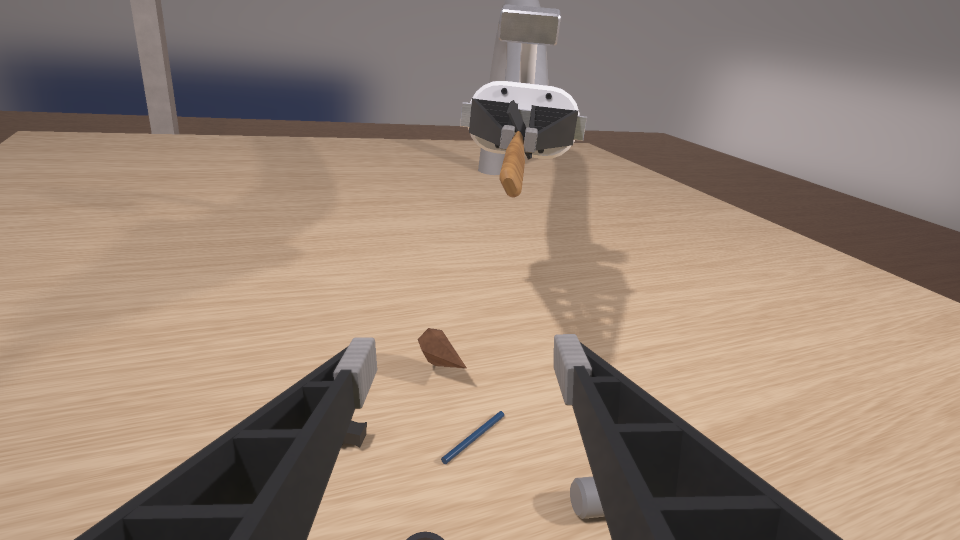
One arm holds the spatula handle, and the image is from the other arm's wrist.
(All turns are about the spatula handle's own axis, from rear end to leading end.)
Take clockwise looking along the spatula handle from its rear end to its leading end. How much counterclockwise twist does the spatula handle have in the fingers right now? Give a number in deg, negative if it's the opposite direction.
-32
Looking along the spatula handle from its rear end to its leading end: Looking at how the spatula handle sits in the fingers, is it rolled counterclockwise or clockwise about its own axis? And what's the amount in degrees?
32° clockwise
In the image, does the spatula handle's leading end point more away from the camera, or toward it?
Toward
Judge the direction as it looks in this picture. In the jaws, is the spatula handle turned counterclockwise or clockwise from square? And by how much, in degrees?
32° counterclockwise
